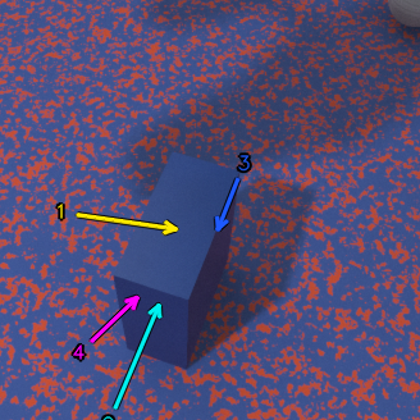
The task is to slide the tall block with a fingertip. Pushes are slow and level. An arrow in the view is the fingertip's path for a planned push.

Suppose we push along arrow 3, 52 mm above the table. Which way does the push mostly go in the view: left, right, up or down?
down

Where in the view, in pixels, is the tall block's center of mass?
(179, 265)

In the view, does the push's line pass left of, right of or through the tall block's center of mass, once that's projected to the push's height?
Right of it

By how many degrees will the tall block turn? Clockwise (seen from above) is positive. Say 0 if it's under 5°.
15
